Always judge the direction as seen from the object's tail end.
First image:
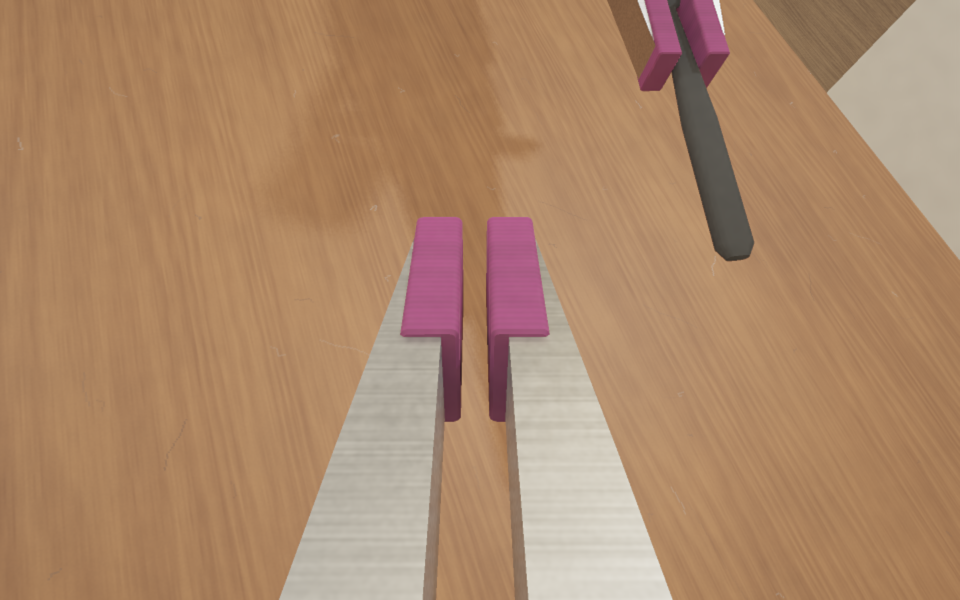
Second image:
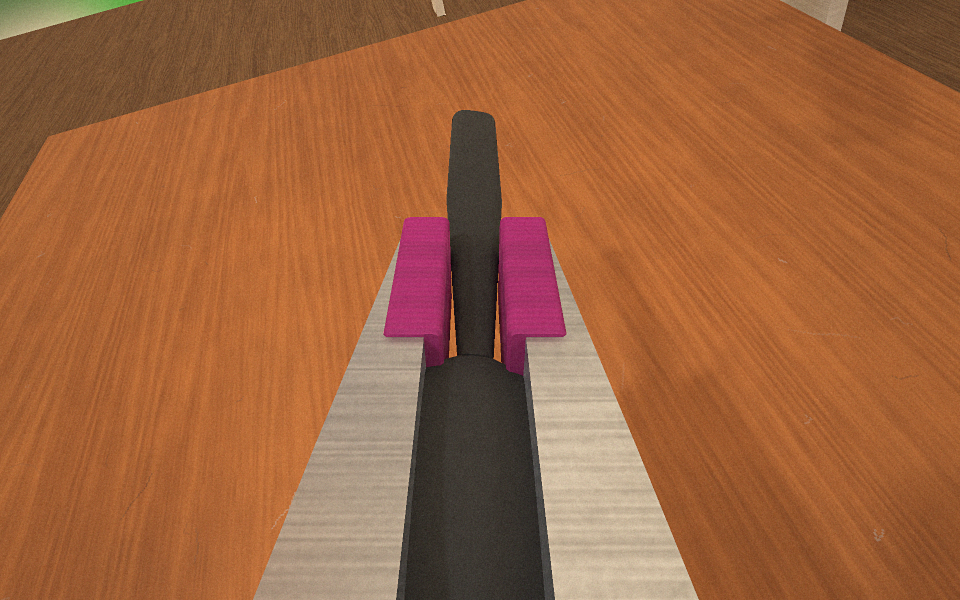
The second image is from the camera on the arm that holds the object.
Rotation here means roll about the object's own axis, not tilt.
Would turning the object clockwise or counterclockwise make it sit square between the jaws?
counterclockwise
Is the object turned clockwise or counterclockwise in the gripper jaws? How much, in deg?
clockwise, 8°
